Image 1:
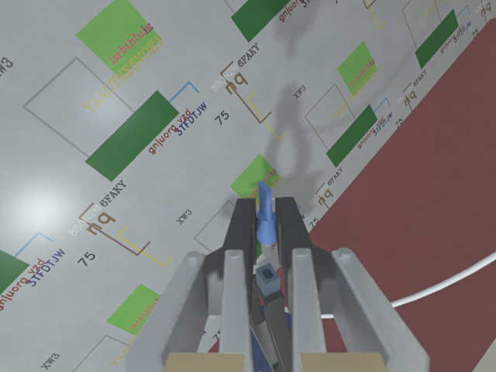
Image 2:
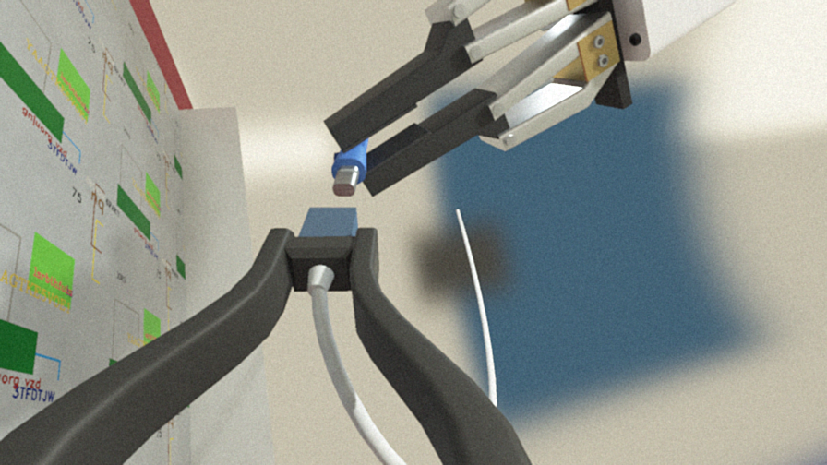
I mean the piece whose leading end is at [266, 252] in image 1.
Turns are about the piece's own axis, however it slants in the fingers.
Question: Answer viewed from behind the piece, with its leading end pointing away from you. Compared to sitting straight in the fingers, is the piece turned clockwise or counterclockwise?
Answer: Counterclockwise
